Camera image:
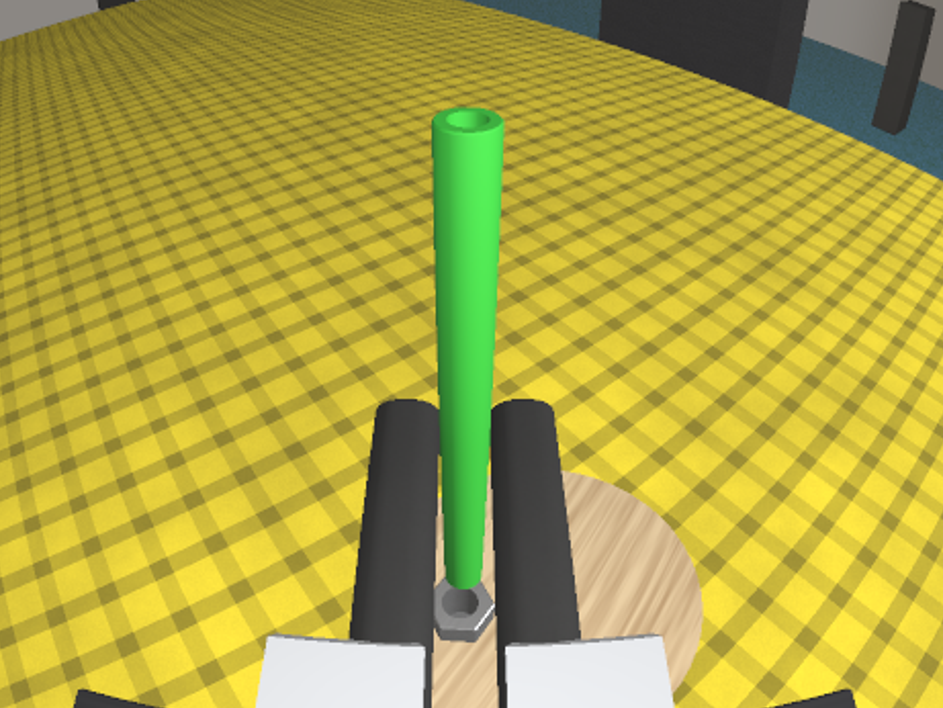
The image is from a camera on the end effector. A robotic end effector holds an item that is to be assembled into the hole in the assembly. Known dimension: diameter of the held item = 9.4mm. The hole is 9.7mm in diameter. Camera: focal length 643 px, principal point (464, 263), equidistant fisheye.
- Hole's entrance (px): (460, 602)
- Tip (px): (463, 573)
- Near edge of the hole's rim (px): (460, 618)
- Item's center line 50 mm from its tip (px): (464, 456)
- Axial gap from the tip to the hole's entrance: 11 mm
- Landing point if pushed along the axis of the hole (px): (463, 591)
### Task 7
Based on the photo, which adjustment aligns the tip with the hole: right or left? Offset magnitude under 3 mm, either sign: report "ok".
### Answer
ok
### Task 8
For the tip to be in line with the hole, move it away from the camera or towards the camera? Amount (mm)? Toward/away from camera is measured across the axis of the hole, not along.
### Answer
Towards, 3 mm
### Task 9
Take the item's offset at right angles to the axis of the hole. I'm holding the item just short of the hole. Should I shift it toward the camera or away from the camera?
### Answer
I should shift it toward the camera.
